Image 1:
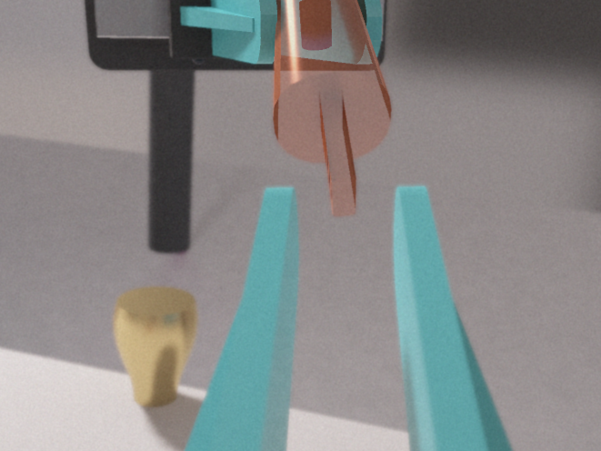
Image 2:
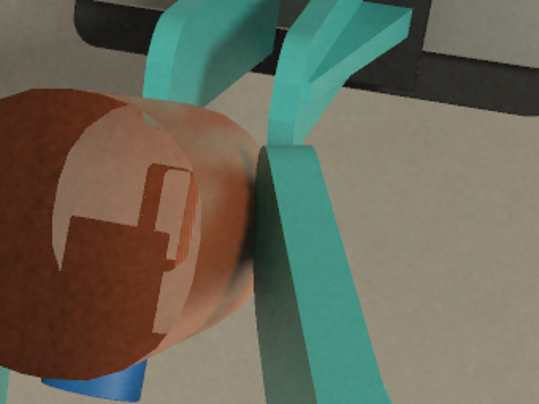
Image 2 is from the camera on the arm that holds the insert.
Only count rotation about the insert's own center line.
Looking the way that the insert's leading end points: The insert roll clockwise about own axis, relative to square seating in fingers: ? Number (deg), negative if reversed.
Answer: 11
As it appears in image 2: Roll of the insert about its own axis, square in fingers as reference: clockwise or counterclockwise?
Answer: clockwise
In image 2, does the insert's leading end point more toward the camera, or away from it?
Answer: away
